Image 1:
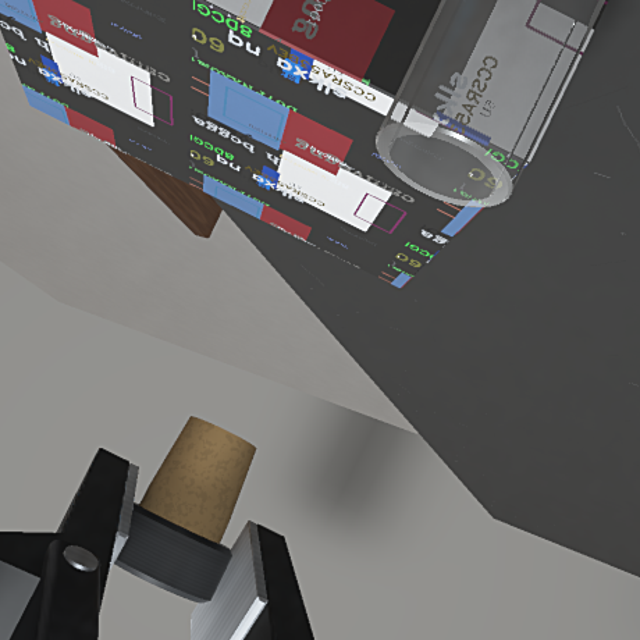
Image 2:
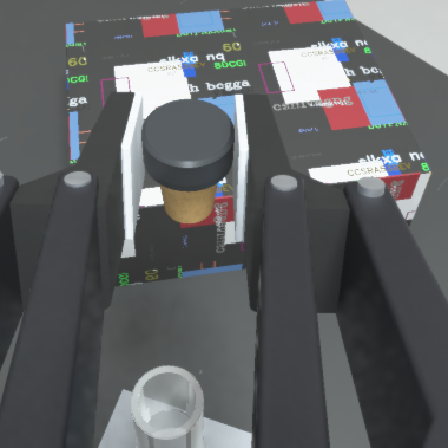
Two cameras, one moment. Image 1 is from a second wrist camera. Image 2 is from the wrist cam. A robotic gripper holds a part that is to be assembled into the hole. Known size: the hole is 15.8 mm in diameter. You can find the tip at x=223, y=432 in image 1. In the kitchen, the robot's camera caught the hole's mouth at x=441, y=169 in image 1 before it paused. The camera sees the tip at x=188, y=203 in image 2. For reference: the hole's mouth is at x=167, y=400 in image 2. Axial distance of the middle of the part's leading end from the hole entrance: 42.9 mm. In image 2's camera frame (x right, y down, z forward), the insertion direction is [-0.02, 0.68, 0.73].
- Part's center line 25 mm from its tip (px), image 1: x=162, y=560
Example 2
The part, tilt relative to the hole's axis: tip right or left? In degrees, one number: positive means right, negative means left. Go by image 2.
0
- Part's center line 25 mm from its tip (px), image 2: x=188, y=139
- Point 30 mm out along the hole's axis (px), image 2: x=163, y=352
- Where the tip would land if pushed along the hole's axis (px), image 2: x=189, y=286
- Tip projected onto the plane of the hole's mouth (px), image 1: x=330, y=210
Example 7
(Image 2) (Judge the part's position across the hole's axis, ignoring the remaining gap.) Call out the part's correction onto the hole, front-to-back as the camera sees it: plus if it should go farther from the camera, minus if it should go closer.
-34.5 mm
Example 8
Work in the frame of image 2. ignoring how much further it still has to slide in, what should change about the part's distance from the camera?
make it closer
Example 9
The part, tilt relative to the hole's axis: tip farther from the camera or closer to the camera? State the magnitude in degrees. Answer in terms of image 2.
0°
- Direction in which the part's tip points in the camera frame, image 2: [-0.02, 0.68, 0.73]
